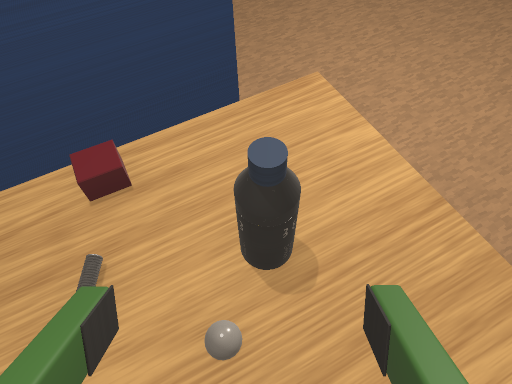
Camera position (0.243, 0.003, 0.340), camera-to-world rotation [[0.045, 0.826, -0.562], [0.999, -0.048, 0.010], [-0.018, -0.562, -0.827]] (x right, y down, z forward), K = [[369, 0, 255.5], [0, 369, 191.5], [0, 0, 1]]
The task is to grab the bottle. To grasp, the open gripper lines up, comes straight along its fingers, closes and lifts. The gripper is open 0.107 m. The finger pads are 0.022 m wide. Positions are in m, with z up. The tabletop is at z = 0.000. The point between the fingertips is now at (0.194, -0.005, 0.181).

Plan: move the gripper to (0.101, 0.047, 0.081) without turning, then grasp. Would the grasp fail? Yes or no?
Yes

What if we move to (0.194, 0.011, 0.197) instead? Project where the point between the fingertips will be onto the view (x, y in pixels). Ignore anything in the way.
(278, 292)

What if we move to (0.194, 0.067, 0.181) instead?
(406, 298)

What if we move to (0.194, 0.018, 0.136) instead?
(286, 330)

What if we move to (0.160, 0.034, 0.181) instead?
(318, 232)
